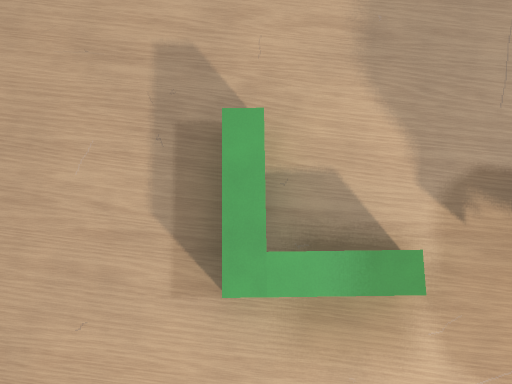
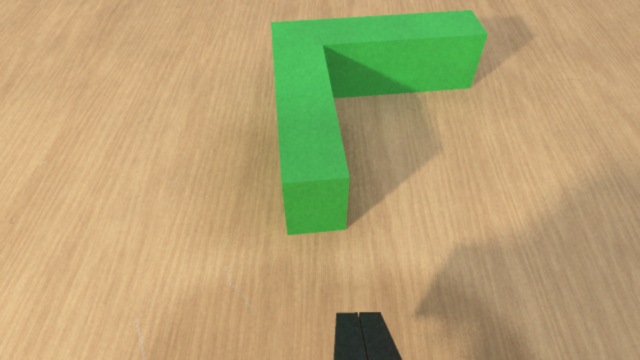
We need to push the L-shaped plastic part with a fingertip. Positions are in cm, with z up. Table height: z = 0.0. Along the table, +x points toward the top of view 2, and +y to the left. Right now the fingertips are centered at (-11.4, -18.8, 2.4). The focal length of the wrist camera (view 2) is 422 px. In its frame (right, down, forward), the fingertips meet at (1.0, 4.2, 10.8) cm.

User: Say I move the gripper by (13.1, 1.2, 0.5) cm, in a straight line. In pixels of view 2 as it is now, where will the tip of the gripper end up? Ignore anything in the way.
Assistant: (315, 41)

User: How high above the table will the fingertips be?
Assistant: 2.9 cm

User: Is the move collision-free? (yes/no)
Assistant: no
